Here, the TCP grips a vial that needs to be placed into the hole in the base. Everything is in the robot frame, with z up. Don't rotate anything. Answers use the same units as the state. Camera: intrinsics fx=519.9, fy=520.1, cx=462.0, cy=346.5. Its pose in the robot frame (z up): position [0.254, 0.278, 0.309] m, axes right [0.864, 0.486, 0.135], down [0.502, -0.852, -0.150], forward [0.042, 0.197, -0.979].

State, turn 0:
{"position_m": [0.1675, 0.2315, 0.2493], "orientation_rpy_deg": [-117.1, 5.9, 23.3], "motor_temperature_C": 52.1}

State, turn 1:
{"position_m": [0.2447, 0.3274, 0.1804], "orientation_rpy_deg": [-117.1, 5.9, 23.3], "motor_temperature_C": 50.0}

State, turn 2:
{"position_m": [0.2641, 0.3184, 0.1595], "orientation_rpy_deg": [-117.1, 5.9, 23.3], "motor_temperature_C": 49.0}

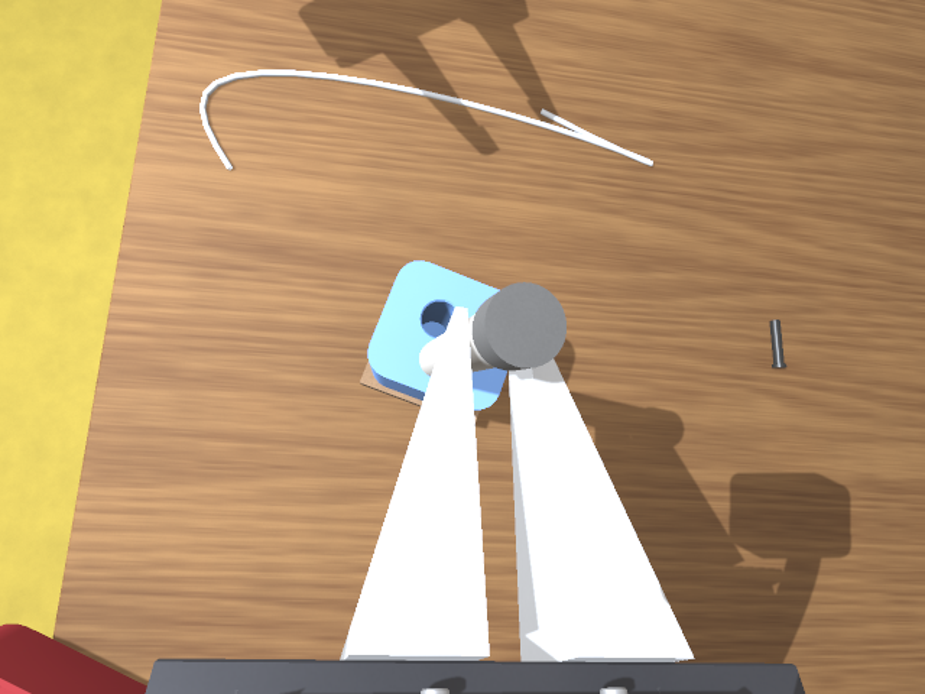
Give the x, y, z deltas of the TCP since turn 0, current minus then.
[0.0966, 0.0869, -0.0898]
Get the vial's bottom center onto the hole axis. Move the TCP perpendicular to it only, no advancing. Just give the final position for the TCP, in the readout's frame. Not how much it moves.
[0.2561, 0.3369, 0.1595]
